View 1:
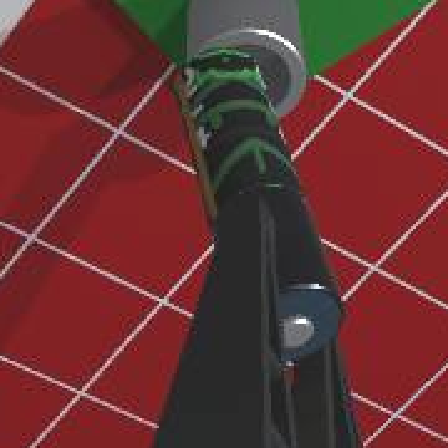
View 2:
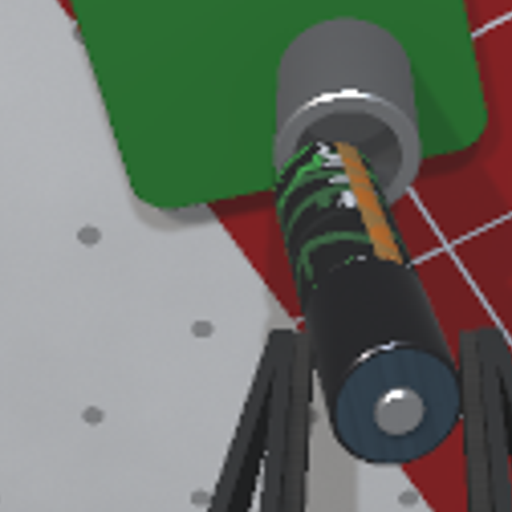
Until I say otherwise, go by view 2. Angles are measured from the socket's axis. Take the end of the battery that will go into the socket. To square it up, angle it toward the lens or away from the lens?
Toward the lens
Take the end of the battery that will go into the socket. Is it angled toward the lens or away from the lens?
Away from the lens
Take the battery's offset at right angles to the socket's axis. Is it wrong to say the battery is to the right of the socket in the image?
Yes
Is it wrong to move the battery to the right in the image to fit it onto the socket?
No
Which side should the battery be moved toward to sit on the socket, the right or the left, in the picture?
right
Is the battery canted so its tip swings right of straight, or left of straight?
Left
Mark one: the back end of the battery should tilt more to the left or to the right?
left
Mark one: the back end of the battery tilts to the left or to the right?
right
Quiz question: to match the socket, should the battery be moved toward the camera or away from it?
Toward it
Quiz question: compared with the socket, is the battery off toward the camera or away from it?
Away from it
